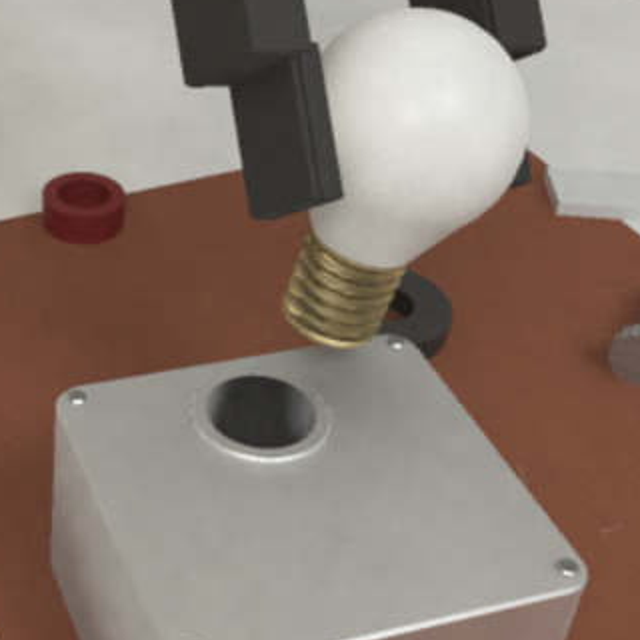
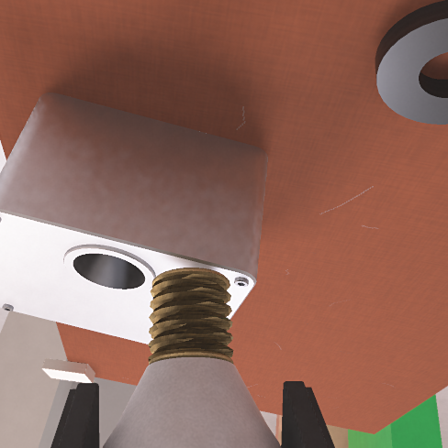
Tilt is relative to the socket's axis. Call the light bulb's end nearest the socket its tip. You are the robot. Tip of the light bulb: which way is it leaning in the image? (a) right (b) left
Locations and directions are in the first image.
b

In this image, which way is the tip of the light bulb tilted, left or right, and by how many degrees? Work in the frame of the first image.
Left, 10.6 degrees

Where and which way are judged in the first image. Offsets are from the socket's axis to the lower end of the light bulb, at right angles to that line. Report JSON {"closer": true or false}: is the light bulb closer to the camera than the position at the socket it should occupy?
{"closer": false}

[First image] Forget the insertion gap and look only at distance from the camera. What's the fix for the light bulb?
Move it toward the camera.

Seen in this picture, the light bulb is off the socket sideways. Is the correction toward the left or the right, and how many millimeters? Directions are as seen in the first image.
Toward the left, 12 mm

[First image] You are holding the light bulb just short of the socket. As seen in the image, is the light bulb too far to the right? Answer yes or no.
Yes

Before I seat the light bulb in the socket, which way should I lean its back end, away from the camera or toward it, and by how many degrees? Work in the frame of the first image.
Toward the camera, by 3.5 degrees.

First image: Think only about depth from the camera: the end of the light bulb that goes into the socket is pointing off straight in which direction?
Toward the camera
